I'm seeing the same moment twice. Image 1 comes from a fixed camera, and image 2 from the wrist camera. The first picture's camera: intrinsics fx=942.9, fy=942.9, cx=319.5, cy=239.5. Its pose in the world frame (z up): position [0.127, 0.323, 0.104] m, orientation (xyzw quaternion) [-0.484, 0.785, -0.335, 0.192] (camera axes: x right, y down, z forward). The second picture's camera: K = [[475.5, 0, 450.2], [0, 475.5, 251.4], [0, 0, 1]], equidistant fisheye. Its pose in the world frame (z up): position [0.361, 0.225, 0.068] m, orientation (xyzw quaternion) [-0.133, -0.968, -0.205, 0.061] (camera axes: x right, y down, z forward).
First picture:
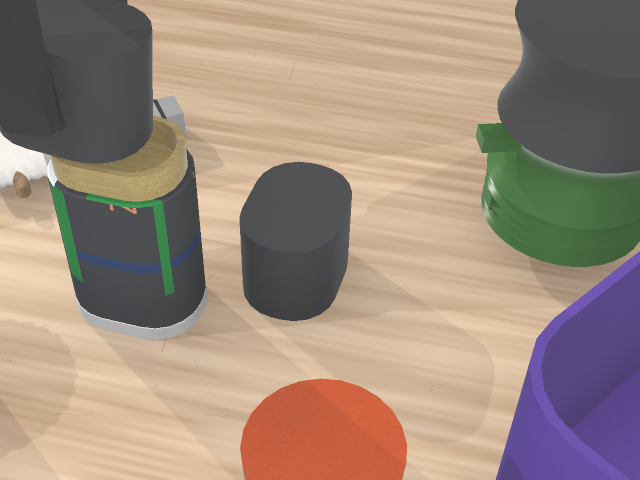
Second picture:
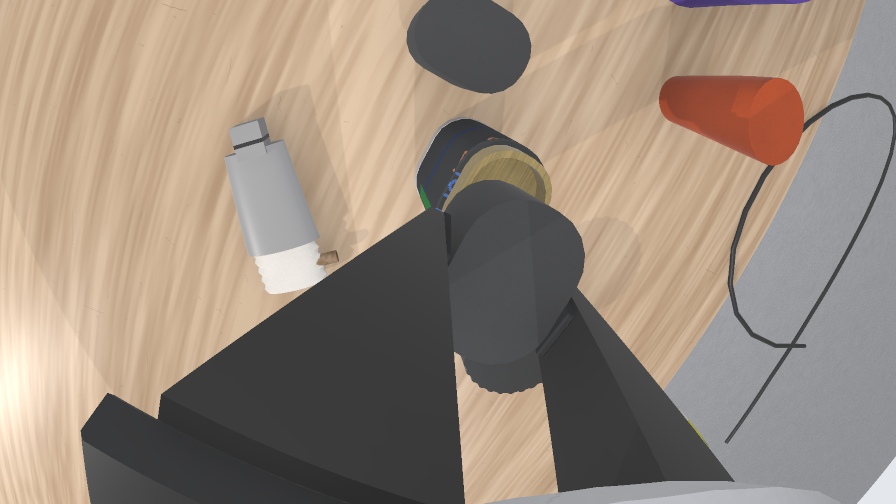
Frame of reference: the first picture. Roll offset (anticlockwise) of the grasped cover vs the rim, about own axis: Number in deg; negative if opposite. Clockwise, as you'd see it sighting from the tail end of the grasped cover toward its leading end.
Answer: 0
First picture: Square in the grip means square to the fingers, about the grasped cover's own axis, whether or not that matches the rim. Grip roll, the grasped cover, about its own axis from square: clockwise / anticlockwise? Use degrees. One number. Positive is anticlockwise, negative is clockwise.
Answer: 0
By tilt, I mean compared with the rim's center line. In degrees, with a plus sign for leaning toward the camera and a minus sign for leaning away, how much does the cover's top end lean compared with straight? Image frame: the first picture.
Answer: -2°
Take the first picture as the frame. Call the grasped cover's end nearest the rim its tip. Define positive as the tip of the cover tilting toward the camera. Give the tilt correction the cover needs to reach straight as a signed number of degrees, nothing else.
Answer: -2
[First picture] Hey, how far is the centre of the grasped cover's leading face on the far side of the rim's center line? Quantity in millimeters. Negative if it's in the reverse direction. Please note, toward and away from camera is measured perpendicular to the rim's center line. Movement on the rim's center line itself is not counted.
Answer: 6
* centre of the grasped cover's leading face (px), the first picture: [76, 124]
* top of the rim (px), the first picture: [117, 140]
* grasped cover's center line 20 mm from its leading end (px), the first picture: [71, 62]
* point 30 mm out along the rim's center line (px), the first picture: [101, 48]
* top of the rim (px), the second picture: [499, 211]
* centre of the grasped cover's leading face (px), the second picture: [482, 248]
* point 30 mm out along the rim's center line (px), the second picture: [532, 249]
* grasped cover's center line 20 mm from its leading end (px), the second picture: [498, 270]
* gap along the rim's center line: 3 mm
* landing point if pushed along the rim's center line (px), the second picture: [480, 245]
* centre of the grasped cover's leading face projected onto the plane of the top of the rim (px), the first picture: [78, 133]
